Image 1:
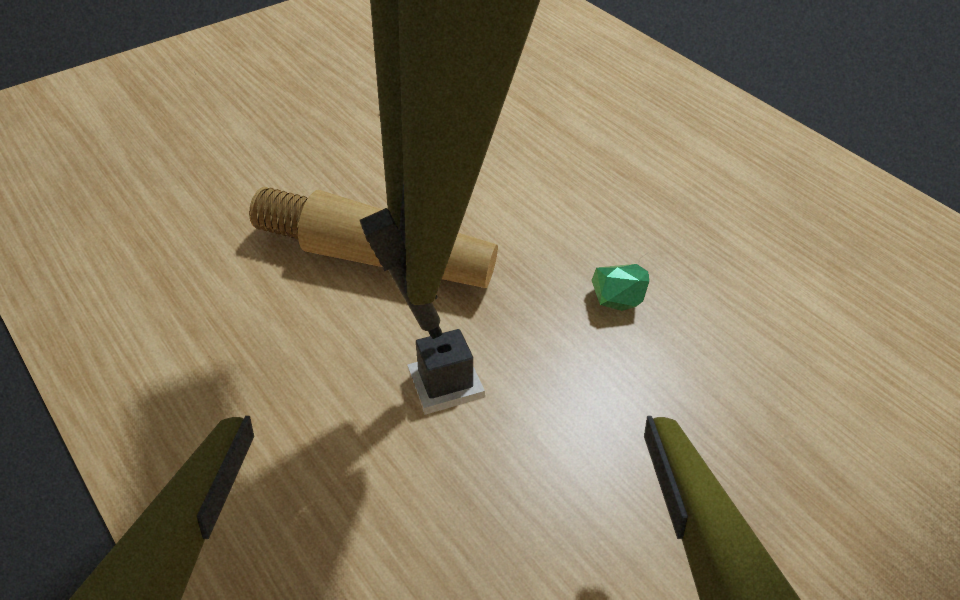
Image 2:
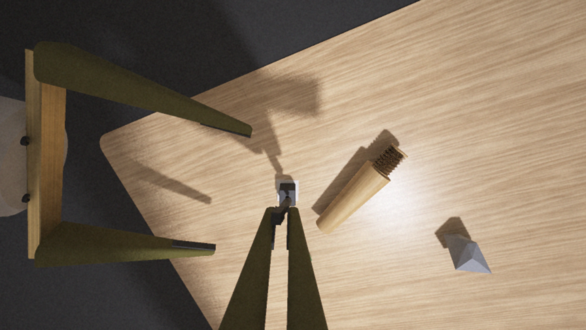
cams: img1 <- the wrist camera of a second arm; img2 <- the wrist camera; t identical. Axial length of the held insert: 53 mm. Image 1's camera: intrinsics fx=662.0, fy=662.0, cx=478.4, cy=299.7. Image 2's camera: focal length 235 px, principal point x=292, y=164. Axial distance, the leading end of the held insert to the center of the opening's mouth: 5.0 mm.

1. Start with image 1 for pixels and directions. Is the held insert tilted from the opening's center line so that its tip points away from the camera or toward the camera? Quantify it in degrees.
12 deg away

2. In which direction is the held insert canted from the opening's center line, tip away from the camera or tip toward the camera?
Away

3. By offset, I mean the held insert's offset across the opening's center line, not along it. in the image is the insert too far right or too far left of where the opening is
too far left

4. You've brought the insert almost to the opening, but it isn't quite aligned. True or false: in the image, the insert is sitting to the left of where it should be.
True

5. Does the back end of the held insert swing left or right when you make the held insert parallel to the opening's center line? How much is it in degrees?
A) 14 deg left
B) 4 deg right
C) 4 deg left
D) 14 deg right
D

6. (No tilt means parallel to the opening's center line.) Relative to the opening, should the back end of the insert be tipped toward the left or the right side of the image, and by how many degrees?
Toward the right side, 14 degrees

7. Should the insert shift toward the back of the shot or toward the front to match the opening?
Toward the front
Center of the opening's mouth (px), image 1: x=444, y=348
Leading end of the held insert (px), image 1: x=436, y=334
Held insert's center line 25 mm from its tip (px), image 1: x=411, y=288
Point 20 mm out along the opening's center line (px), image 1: x=441, y=300
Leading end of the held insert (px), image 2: x=289, y=199
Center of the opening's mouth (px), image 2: x=287, y=198
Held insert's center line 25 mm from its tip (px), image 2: x=284, y=207
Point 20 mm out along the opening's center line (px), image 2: x=286, y=211
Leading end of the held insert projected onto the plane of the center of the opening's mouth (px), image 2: x=289, y=196
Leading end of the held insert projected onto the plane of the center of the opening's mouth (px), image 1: x=437, y=345

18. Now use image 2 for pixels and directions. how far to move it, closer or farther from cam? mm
farther, 2 mm

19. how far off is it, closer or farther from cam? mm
closer, 2 mm

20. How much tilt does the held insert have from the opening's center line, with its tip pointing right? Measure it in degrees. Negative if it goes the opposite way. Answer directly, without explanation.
8

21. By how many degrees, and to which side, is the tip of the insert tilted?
8° to the right
